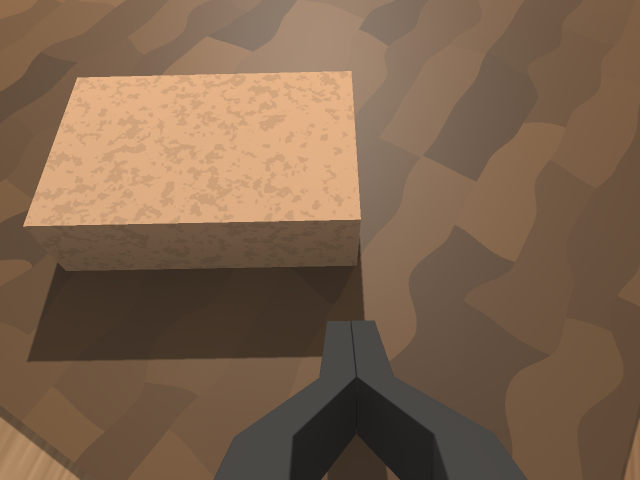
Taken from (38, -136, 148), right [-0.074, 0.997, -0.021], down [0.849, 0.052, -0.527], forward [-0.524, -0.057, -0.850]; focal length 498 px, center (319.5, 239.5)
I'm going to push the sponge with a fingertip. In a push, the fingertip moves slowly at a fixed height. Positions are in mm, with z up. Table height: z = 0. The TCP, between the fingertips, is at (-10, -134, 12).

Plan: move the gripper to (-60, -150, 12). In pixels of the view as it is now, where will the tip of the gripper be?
(308, 201)

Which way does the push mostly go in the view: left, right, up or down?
up

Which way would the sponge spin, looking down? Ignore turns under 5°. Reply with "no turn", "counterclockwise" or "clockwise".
counterclockwise
